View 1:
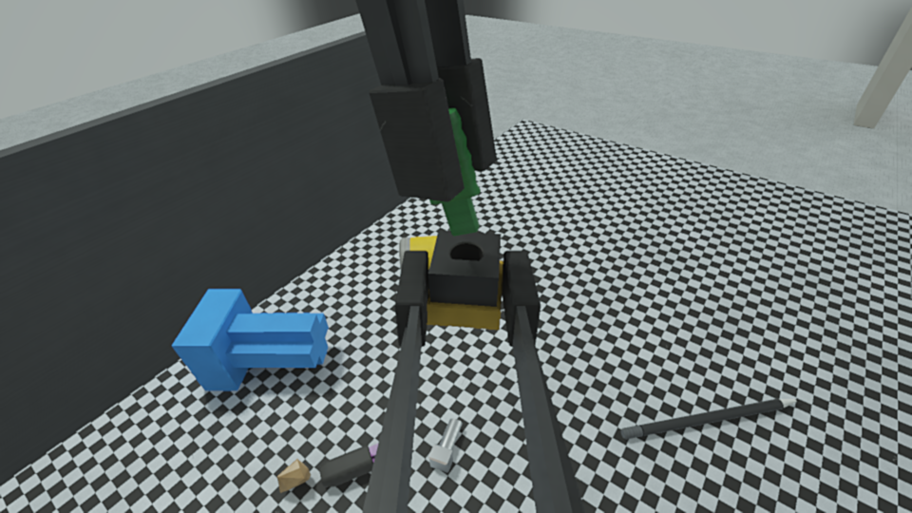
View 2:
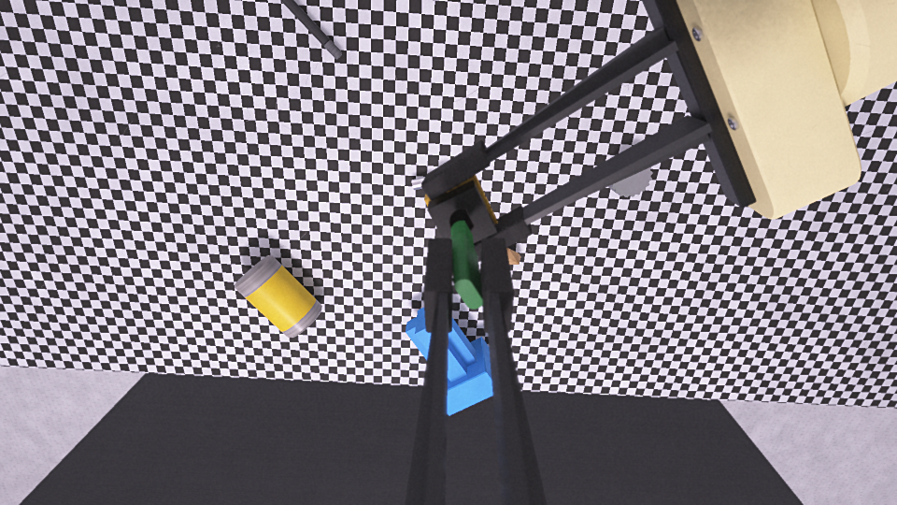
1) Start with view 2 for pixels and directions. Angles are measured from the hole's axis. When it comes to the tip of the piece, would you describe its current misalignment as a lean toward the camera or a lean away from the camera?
Toward
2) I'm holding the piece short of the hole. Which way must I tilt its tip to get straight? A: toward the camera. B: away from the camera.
B
